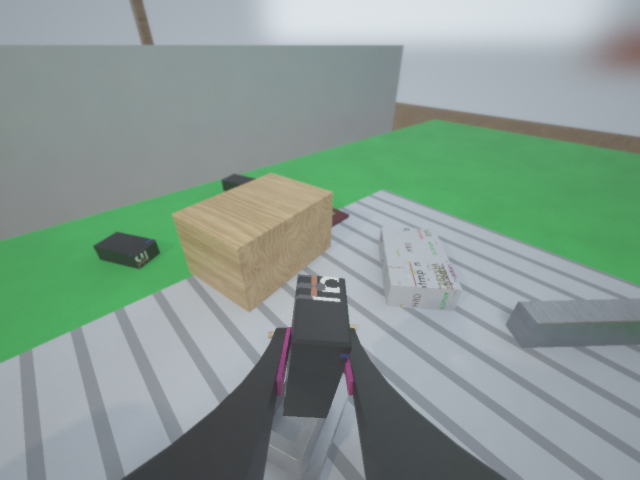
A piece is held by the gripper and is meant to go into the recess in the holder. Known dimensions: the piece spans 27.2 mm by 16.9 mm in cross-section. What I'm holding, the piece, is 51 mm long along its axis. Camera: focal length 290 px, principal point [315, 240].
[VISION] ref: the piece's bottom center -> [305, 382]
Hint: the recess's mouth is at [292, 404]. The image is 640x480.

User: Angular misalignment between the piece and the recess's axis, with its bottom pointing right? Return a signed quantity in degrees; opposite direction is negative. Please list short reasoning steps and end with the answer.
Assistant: Bottom at [305, 382]
50 mm back along its center line: [321, 307]
If it were straight, that would be at [302, 297]
The difference has a component of 18.2 px right
At about 3.1 px/mm, that's 18.2 / 3.1 = 5.9 mm
Its top leans asin(5.9 / 50) = 7° that way, so its bottom points left
Final answer: -7

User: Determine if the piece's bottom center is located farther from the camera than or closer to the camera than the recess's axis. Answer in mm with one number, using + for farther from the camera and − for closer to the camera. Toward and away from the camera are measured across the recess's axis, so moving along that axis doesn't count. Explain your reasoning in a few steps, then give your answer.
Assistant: Bottom at [305, 382], recess at [292, 404]
Gap along the axis ≈ 27.6 mm
Pushed straight in, it lands at [306, 415]
Its miss has a component of 12.2 px closer to the camera
Scale that way ≈ 2.15 px/mm
Offset = 12.2 / 2.15 = 5.7 mm
Final answer: -5.7

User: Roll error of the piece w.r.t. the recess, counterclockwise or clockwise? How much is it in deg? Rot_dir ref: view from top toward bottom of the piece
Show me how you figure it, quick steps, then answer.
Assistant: Across its bottom, its midline runs from [287, 381] to [323, 383]
Matched to the recess, that would run from [289, 374] to [321, 391]
So it's rolled about 25° counterclockwise
Final answer: counterclockwise, 25 deg

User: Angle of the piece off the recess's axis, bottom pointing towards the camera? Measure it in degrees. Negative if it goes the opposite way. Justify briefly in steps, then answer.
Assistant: Bottom at [305, 382]
50 mm back along its center line: [321, 307]
If it were straight, that would be at [302, 297]
The difference has a component of 9.7 px closer to the camera
At about 2.3 px/mm, that's 9.7 / 2.3 = 4.2 mm
Its top leans asin(4.2 / 50) = 5° that way, so its bottom points farther from the camera
Final answer: -5

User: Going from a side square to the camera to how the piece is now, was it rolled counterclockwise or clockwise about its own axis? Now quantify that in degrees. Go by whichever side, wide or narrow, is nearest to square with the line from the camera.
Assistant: counterclockwise, 10 deg

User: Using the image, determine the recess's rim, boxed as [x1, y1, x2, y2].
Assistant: [260, 372, 320, 442]

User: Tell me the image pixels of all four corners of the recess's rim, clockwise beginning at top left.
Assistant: [289, 372], [320, 386], [294, 442], [260, 424]

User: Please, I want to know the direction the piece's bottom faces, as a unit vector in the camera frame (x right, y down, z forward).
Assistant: [-0.13, 0.78, 0.61]

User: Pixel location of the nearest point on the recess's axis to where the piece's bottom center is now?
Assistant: [289, 372]

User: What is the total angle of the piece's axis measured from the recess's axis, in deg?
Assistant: 8 deg
